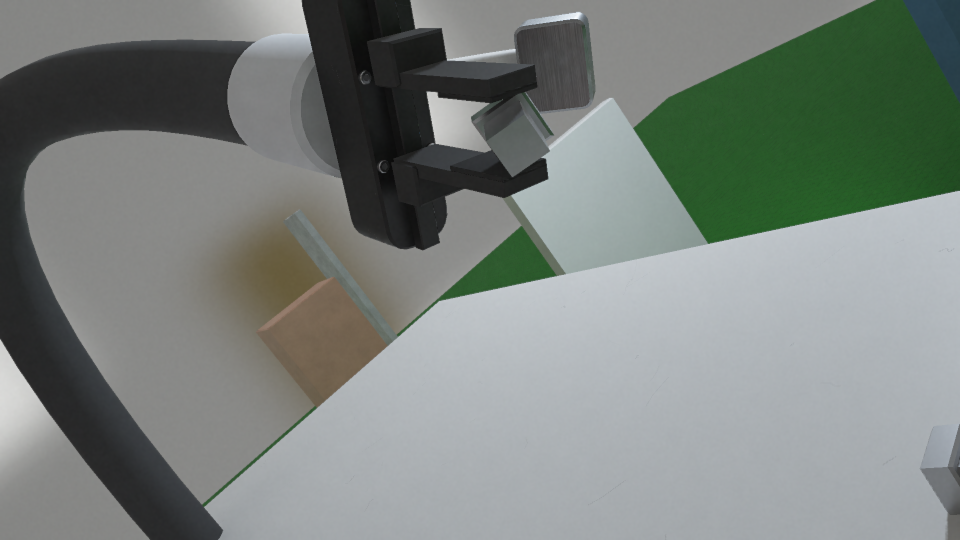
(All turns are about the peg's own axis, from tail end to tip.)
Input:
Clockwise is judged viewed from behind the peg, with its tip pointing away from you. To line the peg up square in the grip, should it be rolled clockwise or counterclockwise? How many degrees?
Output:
counterclockwise, 26.8 degrees
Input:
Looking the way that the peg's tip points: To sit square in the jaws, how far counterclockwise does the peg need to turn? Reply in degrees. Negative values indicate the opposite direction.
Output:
26.8
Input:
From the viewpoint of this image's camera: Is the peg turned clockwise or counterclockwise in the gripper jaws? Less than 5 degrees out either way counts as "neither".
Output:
counterclockwise
